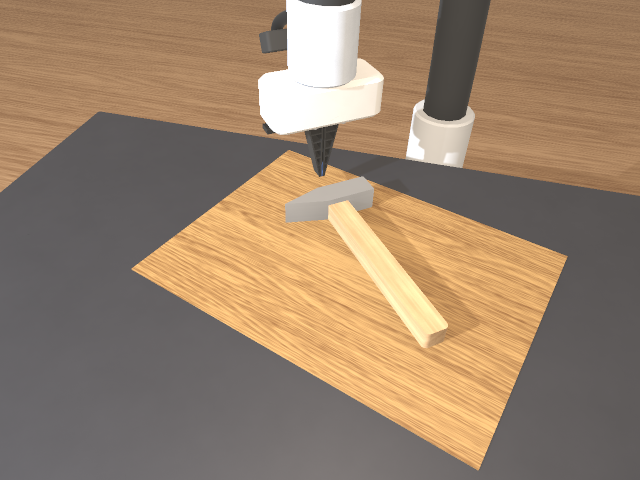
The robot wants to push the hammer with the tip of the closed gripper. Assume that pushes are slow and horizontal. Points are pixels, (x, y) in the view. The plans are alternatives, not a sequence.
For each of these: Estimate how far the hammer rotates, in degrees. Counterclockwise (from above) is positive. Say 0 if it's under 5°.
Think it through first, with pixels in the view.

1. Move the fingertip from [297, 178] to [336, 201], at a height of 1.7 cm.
Center of mass: [340, 206]
The line of the push goes through the center of mass.
That leaves almost no lever to turn it.
Answer: 0

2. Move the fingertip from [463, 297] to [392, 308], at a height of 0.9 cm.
Center of mass: [340, 206]
Looking along the push, its line passes 15.4 cm left of the center of mass.
Pushing on the left turns it clockwise.
Answer: -13

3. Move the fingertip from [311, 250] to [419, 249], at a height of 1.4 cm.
Center of mass: [340, 206]
Looking along the push, its line passes 7.5 cm right of the center of mass.
Pushing on the right turns it counterclockwise.
Answer: 33

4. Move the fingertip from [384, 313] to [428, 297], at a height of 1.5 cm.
Center of mass: [340, 206]
Looking along the push, its line passes 16.0 cm right of the center of mass.
Pushing on the right turns it counterclockwise.
Answer: 12

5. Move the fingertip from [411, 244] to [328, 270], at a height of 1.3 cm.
Center of mass: [340, 206]
Looking along the push, its line passes 8.7 cm left of the center of mass.
Pushing on the left turns it clockwise.
Answer: -38
